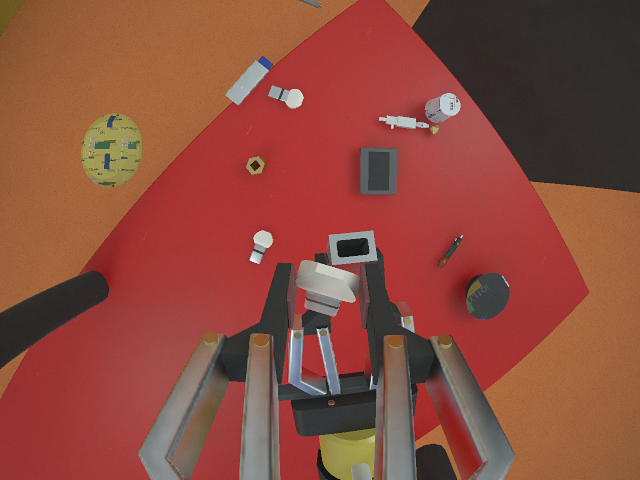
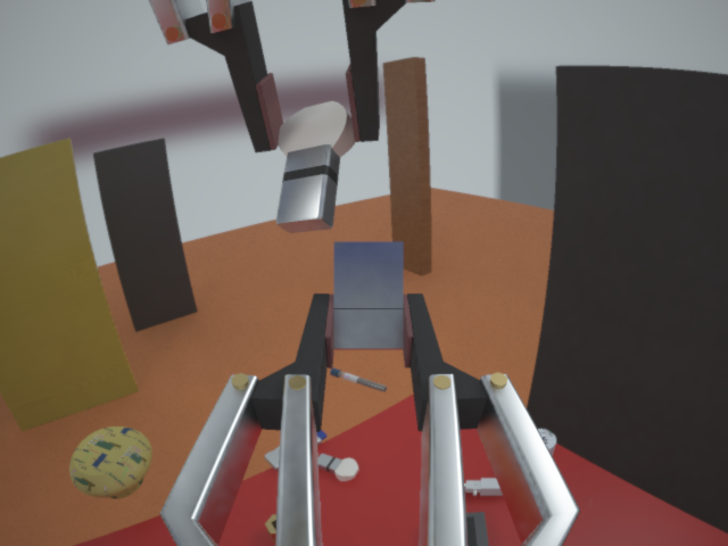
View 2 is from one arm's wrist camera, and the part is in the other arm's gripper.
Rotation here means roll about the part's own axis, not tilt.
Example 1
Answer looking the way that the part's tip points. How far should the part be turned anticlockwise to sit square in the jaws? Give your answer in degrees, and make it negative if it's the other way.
16

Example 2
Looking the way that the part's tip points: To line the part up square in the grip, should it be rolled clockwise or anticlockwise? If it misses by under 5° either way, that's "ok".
Anticlockwise

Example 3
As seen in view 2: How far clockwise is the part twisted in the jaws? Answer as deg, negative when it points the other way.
-16

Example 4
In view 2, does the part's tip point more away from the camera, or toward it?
Toward

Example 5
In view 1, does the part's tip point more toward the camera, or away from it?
Away
